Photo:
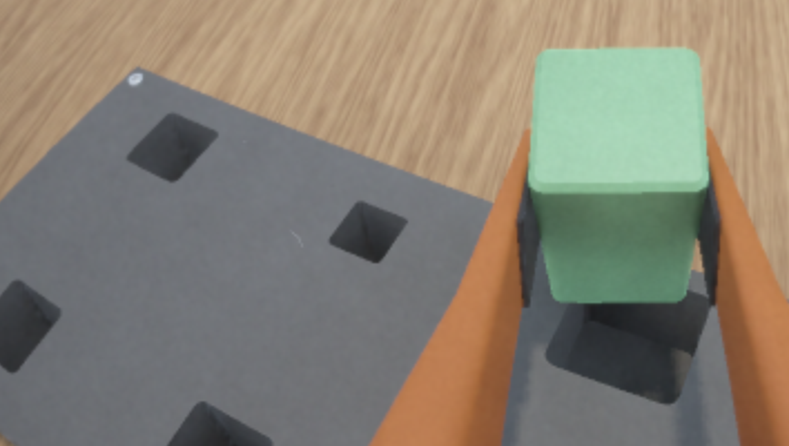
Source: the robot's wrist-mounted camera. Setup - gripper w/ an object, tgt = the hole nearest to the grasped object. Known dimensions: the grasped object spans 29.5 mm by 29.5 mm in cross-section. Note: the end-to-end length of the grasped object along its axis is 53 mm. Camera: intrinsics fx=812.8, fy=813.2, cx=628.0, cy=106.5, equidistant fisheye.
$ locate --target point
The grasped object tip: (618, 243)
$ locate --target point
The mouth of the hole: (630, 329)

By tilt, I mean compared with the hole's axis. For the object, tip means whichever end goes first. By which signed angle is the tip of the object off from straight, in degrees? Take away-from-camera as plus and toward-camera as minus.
+14°
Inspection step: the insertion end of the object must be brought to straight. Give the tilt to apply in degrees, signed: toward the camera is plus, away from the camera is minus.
14°
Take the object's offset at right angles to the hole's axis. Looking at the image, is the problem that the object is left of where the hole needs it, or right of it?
It's left of it.
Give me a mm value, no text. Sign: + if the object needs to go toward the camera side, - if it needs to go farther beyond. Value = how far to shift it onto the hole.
17.8
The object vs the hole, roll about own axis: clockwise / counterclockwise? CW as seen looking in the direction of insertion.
counterclockwise
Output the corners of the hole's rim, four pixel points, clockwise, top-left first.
(591, 257), (714, 298), (675, 408), (540, 361)
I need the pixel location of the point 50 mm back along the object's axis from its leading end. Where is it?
(618, 122)
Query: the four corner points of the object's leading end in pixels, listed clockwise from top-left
(560, 191), (676, 190), (681, 298), (557, 299)
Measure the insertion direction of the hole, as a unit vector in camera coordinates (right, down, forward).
[-0.09, 0.73, 0.68]
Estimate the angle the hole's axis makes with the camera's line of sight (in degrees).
32°
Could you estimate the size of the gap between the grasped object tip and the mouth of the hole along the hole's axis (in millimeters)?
7.1 mm
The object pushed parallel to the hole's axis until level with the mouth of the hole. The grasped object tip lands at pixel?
(616, 262)
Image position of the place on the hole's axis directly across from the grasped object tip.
(633, 312)
